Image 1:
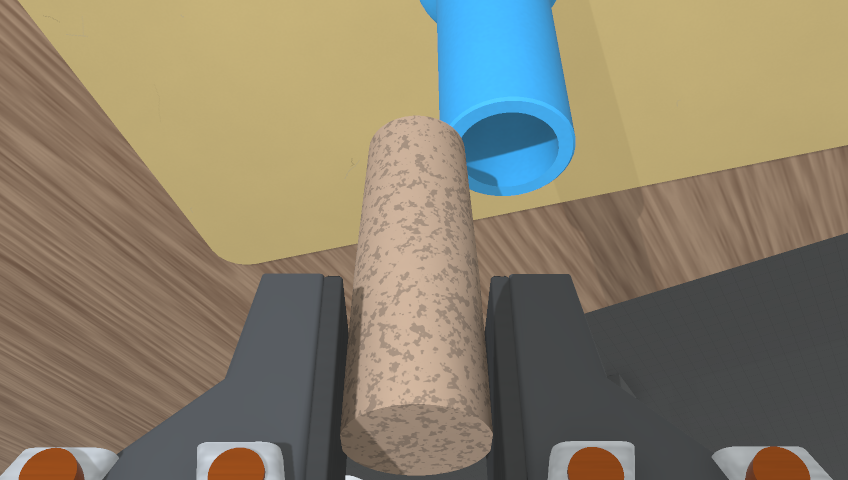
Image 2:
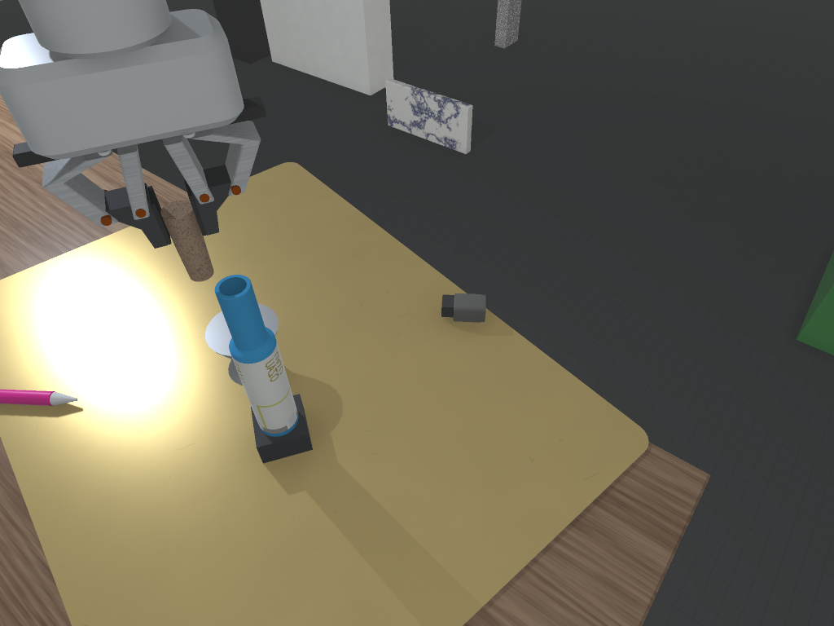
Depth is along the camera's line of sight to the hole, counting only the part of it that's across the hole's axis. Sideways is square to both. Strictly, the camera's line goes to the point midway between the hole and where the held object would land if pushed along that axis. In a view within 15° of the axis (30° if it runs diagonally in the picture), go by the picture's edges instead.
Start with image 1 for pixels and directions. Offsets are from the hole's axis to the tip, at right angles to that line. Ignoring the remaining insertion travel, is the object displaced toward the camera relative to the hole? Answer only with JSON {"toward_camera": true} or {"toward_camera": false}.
{"toward_camera": true}
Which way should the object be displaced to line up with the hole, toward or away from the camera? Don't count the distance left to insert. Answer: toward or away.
away
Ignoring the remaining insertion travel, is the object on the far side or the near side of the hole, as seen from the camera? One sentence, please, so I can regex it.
It is on the near side.
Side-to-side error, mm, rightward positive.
-12.8 mm
